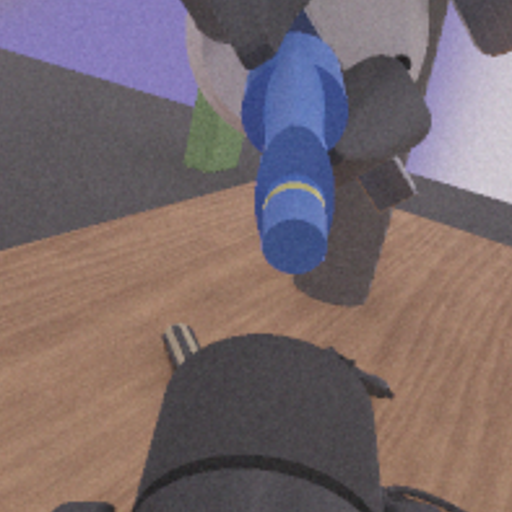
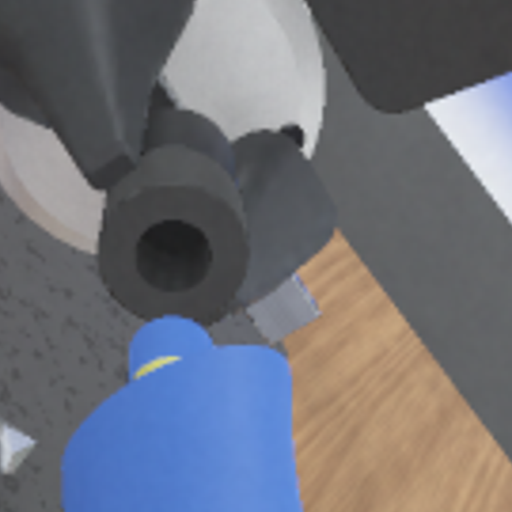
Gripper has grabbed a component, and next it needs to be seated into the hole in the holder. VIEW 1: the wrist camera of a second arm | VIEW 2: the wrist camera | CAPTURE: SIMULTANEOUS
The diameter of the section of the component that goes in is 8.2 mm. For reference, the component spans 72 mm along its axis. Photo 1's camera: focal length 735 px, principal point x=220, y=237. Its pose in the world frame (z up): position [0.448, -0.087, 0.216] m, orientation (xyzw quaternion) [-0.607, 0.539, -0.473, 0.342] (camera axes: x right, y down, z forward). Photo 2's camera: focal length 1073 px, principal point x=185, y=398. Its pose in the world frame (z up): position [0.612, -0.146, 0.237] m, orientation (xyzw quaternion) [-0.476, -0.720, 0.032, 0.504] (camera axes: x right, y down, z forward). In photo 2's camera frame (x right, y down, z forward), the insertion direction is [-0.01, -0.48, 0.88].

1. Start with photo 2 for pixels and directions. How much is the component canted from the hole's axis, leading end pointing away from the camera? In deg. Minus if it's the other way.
-1
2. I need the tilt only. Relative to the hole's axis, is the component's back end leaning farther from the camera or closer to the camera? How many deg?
1 degree farther
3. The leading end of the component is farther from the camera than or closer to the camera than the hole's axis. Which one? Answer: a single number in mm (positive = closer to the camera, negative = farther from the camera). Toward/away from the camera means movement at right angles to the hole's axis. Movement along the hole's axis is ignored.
1.7
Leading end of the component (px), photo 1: x=294, y=247
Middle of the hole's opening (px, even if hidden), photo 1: x=266, y=416
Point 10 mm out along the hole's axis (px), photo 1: x=273, y=348
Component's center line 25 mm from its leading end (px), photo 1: x=294, y=167
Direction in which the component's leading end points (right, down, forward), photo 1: [-0.09, 0.47, -0.88]
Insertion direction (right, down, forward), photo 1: [-0.12, 0.47, -0.87]
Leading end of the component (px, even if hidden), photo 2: x=171, y=353
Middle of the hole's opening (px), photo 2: x=173, y=256
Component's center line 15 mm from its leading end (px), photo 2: x=174, y=437
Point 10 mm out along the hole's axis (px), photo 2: x=173, y=289
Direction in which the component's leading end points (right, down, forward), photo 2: [-0.03, -0.50, 0.86]
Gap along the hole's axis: 29.4 mm
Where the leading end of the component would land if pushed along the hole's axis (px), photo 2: x=172, y=243
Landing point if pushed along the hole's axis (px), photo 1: x=284, y=410
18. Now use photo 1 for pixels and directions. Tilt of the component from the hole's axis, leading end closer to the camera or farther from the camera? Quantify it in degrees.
0 degrees
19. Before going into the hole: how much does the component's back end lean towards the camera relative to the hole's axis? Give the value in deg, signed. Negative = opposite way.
0
